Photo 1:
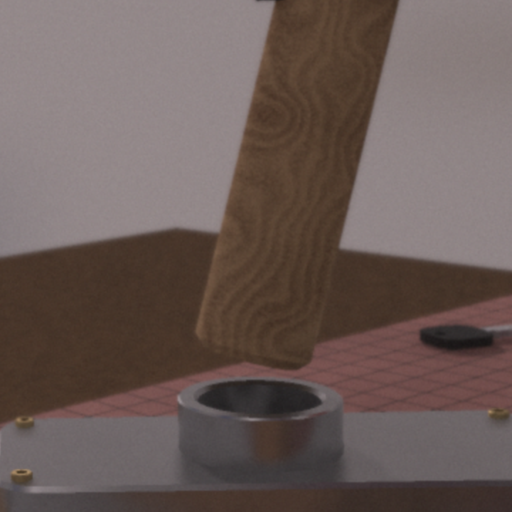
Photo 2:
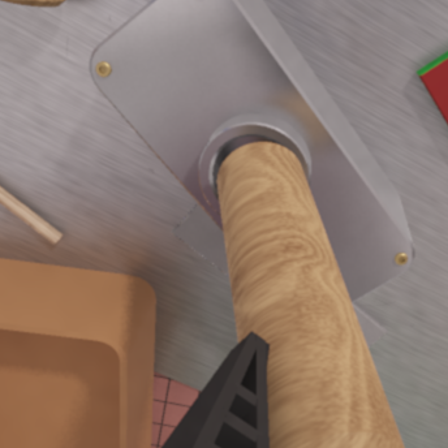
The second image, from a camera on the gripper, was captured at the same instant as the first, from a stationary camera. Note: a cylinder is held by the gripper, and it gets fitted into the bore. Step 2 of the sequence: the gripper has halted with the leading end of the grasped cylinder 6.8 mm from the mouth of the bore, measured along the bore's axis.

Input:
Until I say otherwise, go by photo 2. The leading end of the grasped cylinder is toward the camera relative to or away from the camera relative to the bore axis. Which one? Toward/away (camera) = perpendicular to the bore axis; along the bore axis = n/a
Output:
Toward
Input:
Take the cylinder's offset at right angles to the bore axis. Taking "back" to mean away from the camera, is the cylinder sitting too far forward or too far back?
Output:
too far forward
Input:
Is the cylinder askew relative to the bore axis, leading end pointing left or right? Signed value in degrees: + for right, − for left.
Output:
-15
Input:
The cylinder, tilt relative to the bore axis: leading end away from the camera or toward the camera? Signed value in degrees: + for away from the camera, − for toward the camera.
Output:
-6
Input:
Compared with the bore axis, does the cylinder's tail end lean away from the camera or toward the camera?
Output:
Away
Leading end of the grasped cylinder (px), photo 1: (250, 356)
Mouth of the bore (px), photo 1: (259, 396)
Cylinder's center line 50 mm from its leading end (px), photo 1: (312, 102)
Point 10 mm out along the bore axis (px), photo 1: (258, 344)
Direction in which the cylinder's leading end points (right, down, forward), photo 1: [-0.22, 0.97, 0.05]
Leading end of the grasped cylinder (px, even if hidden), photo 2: (259, 177)
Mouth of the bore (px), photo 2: (254, 178)
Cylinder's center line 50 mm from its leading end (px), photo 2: (292, 307)
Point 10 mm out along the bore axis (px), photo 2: (250, 192)
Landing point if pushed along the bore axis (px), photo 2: (262, 167)
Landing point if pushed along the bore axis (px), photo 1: (250, 391)
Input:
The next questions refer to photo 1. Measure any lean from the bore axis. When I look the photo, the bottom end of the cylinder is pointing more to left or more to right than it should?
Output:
left
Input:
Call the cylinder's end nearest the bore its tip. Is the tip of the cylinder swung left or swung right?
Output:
It's swung left.
